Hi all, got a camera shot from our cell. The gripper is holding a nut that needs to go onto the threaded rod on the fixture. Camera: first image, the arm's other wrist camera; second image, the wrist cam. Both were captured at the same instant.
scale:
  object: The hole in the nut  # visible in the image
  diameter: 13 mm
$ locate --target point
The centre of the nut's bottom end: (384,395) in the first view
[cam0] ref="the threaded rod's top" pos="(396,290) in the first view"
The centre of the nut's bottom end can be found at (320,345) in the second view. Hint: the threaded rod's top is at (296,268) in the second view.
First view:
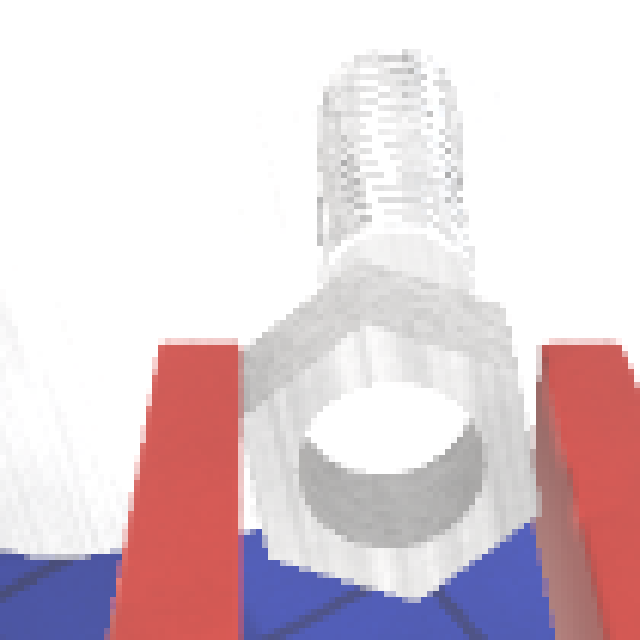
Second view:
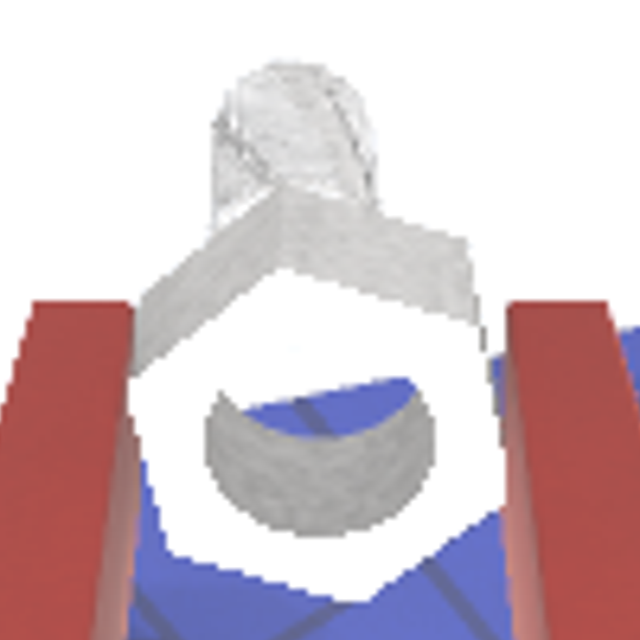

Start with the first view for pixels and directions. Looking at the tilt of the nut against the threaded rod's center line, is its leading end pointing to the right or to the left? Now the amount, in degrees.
2° left

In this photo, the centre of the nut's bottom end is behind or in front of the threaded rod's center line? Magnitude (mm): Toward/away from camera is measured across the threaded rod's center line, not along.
0 mm

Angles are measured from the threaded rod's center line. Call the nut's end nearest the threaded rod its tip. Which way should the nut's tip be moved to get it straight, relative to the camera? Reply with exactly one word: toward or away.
toward

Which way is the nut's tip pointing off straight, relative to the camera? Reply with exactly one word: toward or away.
away
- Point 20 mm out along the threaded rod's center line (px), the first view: (403,455)
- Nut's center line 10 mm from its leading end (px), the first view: (391,466)
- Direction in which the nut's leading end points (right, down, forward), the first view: [0.00, -0.52, 0.85]
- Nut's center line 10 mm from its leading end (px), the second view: (320,440)
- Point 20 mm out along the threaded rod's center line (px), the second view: (301,398)
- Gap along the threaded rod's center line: 13 mm
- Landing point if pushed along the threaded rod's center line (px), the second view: (315,265)
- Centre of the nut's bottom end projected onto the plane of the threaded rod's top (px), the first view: (380,292)
